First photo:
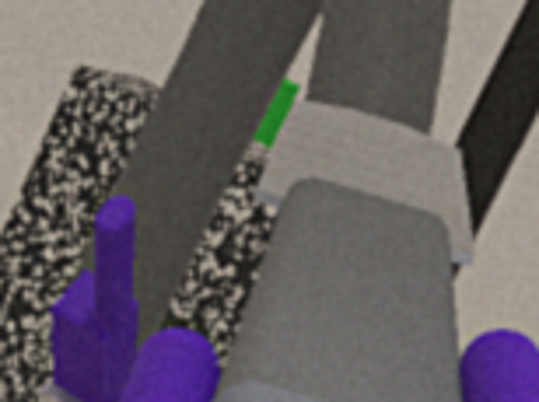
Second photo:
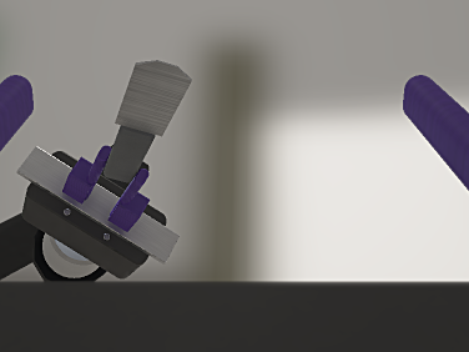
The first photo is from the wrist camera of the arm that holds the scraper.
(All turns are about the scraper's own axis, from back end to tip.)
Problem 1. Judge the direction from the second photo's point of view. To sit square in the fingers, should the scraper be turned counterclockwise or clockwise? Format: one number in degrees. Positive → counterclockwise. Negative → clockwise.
-17
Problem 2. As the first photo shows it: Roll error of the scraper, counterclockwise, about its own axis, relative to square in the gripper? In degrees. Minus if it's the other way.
-17
